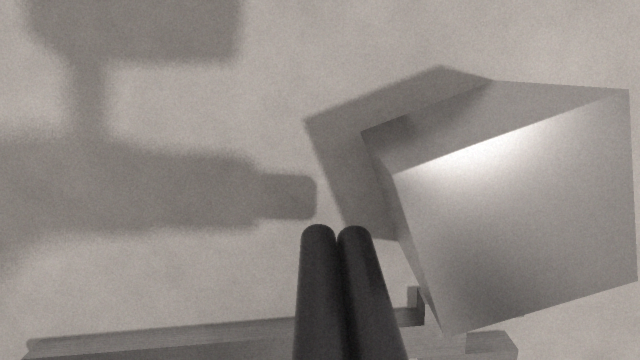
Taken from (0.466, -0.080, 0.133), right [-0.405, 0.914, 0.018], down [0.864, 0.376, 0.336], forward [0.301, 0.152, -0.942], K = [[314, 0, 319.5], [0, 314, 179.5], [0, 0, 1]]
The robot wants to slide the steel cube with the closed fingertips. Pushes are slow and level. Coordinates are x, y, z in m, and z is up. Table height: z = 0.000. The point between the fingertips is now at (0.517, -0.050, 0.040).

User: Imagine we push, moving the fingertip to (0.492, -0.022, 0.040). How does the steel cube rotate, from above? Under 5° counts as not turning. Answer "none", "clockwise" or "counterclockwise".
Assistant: none
